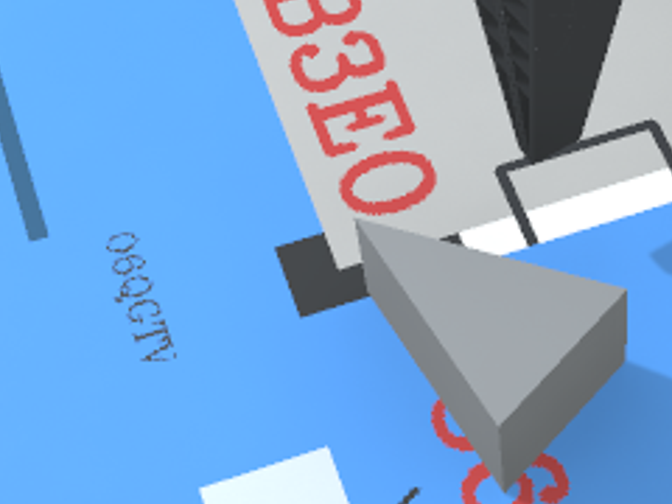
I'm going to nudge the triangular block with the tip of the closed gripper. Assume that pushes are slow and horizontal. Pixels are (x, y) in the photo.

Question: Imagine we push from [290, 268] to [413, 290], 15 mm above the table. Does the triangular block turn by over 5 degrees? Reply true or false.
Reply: true
